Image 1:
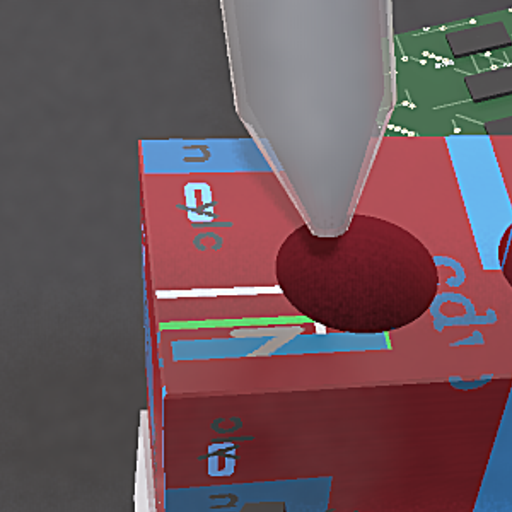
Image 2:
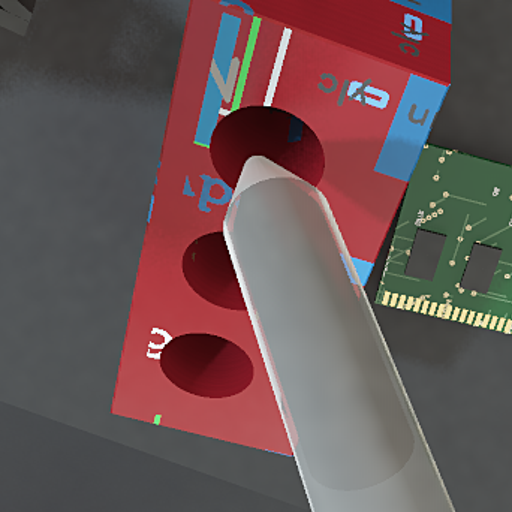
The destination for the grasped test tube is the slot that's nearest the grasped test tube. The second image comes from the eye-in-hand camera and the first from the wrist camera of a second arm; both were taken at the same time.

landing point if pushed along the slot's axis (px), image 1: (322,284)
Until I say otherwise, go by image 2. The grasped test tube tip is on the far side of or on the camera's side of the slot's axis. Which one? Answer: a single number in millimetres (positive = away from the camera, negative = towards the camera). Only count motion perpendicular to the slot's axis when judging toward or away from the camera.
-4.3
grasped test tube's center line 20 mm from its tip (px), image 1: (310,44)
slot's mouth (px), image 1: (357,271)
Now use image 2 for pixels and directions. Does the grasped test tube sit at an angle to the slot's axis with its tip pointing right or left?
left
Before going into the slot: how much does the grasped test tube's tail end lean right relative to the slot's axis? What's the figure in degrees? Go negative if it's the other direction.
17.5
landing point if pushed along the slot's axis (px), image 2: (262,131)
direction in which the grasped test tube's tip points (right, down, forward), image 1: [0.03, 0.80, 0.60]
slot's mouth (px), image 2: (267,156)
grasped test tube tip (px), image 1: (329,228)
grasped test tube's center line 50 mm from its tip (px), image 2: (341,398)
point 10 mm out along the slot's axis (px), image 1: (367,206)
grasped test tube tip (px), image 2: (257,167)
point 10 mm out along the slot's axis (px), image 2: (261,197)
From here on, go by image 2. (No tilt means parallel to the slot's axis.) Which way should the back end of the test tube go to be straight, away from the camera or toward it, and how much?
Away from the camera, 6.1 degrees.
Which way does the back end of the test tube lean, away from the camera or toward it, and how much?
Toward the camera, 6.1 degrees.
